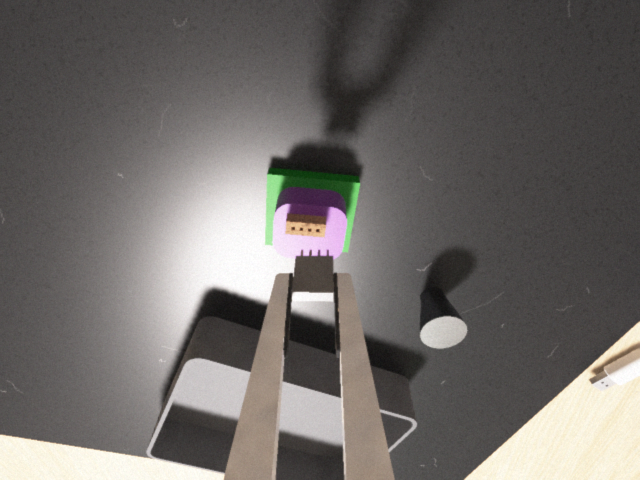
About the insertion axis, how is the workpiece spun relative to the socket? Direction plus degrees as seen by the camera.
CCW 6°
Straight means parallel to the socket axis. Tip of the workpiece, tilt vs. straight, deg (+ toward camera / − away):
-2°
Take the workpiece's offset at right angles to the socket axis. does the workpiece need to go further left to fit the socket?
yes
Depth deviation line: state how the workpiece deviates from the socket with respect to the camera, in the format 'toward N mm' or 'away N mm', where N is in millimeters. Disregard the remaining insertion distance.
away 5 mm
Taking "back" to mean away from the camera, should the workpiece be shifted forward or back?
forward
